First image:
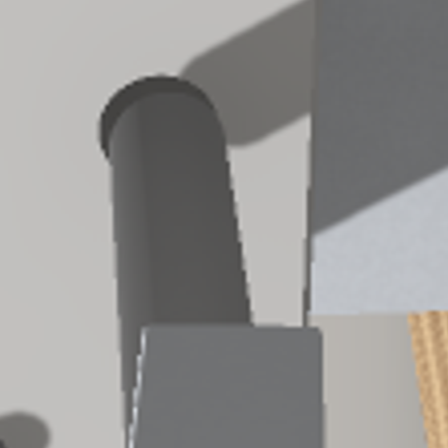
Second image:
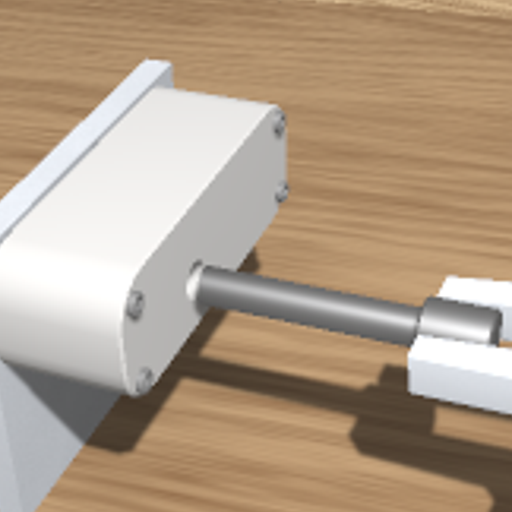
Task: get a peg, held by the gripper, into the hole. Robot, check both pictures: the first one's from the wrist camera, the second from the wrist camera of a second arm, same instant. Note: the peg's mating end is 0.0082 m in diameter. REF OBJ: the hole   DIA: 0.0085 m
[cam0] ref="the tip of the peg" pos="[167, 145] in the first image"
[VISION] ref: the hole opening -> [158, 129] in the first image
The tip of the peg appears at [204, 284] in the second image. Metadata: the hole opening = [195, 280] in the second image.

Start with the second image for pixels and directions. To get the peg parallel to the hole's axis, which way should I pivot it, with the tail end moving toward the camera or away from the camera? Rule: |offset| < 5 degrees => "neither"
neither
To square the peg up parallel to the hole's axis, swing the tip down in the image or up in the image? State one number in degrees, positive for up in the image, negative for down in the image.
1
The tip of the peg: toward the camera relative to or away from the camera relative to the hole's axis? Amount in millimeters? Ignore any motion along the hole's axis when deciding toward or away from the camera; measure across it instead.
Away, 0.2 mm
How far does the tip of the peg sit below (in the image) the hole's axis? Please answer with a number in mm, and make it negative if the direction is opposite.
0.5
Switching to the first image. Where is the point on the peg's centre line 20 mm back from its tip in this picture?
[182, 291]
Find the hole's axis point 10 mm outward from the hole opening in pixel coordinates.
[162, 201]
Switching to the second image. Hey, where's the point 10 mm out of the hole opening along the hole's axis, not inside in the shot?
[240, 289]
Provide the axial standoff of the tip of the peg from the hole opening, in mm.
2.0 mm
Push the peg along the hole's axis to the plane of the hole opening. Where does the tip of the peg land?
[195, 282]
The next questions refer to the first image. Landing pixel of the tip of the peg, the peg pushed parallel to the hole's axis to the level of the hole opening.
[166, 131]
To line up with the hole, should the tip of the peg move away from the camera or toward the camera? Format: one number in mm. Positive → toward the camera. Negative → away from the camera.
0.2
